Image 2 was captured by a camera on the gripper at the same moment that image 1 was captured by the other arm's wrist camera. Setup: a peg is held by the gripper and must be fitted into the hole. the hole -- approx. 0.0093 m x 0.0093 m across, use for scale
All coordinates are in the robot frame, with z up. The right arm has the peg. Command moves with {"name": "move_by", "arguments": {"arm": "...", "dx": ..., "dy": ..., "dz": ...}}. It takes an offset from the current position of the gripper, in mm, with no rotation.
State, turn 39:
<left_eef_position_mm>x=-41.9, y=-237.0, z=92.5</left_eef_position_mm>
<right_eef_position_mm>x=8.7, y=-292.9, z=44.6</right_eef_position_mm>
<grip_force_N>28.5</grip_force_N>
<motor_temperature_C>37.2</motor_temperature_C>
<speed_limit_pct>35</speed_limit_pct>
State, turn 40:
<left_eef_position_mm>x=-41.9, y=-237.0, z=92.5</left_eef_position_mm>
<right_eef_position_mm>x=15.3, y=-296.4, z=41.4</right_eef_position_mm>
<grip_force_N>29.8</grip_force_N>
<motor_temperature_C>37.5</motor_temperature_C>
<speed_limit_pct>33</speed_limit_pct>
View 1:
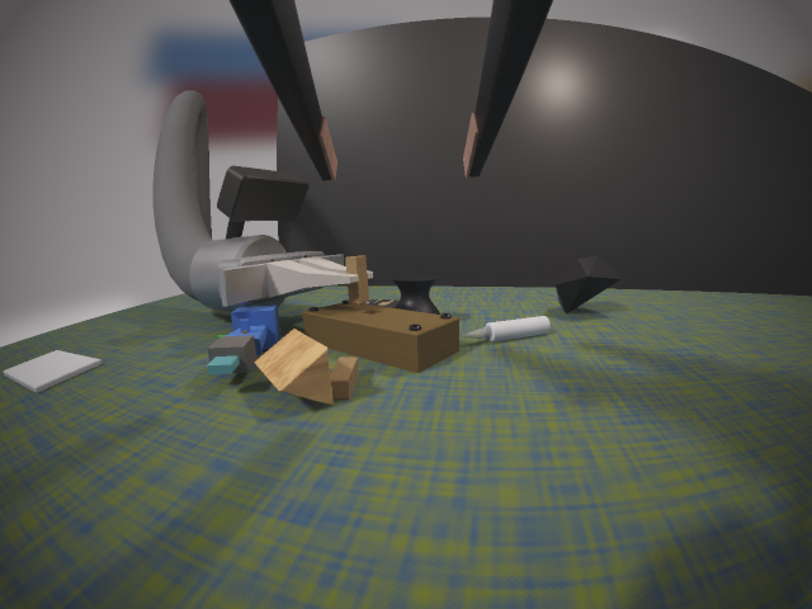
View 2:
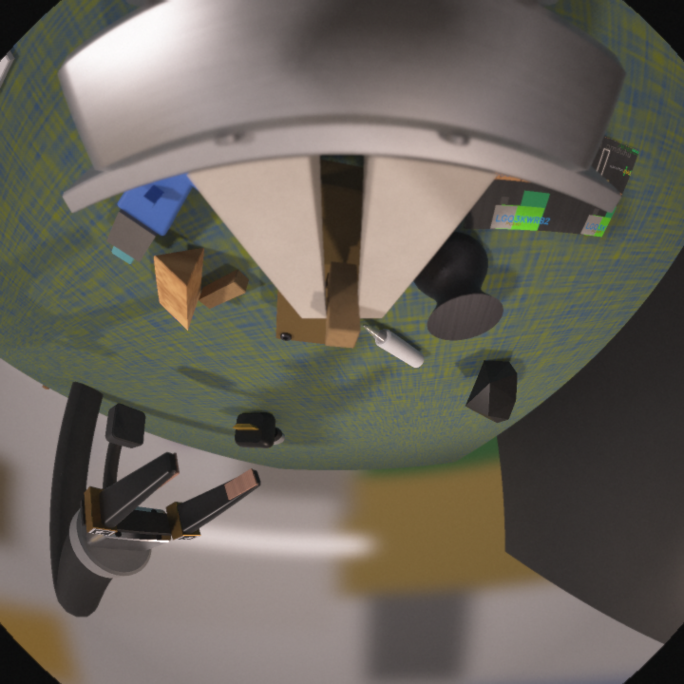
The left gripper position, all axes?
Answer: x=-41.9, y=-237.0, z=92.5
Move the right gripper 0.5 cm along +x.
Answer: {"name": "move_by", "arguments": {"arm": "right", "dx": 5.0, "dy": 0.0, "dz": 0.0}}
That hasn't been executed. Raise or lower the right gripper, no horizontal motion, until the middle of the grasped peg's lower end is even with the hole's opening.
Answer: {"name": "move_by", "arguments": {"arm": "right", "dx": 0.0, "dy": 0.0, "dz": -4.7}}
